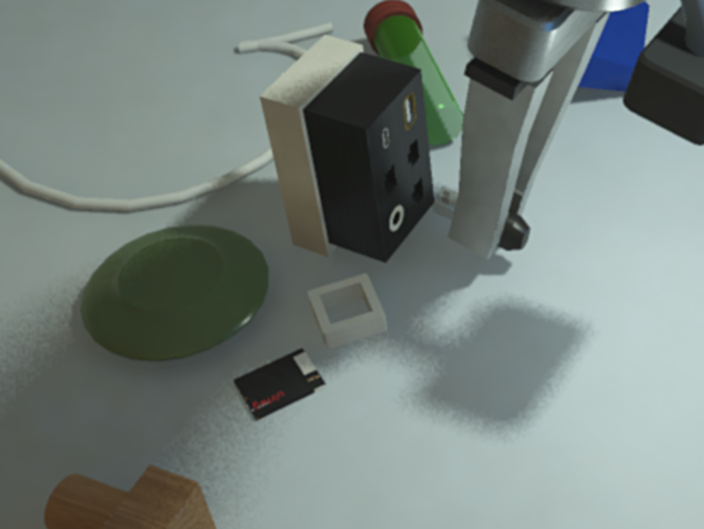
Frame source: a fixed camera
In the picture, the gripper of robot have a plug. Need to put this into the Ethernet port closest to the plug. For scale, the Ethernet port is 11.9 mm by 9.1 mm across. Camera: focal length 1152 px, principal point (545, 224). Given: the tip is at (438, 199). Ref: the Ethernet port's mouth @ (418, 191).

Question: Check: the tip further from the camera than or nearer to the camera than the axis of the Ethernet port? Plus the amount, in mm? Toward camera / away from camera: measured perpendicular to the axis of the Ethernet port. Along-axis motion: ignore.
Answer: 1.5 mm nearer
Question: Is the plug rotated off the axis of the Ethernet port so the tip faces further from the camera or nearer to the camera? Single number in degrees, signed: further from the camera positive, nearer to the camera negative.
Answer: -6
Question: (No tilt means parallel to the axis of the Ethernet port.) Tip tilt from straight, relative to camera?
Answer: 6° toward the camera.
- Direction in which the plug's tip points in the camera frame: [-0.89, -0.40, 0.21]
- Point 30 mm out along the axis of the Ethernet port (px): (475, 209)
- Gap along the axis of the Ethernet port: 11.4 mm
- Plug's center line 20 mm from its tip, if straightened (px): (476, 211)
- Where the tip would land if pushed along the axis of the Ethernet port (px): (417, 192)
